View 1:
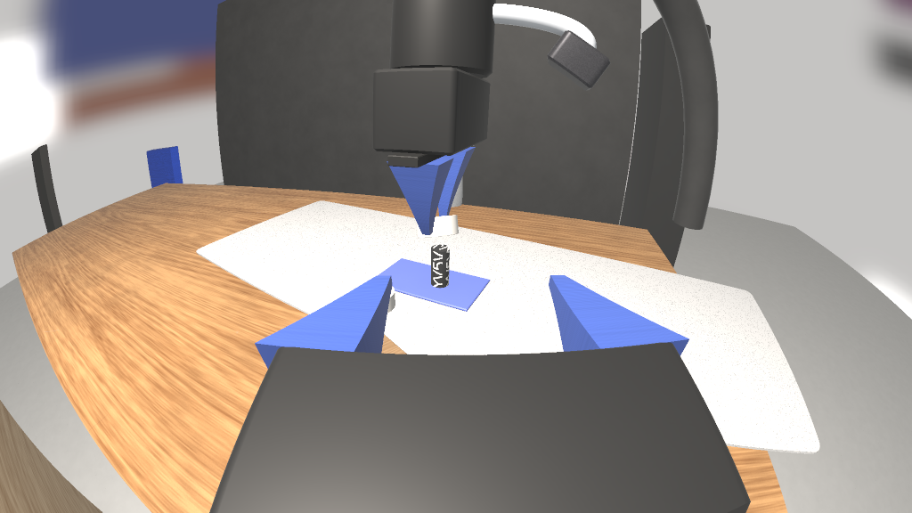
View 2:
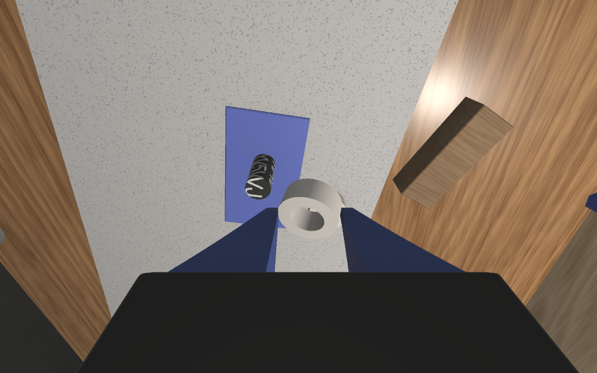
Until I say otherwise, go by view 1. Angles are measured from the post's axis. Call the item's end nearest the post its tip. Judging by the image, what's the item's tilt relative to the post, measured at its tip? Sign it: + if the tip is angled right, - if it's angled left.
6°
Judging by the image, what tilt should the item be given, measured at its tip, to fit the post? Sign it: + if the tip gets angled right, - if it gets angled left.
-6°
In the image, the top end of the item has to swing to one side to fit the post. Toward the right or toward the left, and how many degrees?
Toward the right, 6°
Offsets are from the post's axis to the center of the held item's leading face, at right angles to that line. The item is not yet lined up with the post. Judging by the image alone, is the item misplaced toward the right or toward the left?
Toward the left
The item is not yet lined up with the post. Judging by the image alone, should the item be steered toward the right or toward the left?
Toward the right
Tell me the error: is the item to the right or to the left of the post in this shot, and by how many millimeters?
To the left, 2 millimeters
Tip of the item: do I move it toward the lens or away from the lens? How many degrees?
Away from the lens, 18°
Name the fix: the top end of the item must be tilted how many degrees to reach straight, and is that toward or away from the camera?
18 degrees toward the camera
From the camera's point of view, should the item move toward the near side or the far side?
Toward the far side.
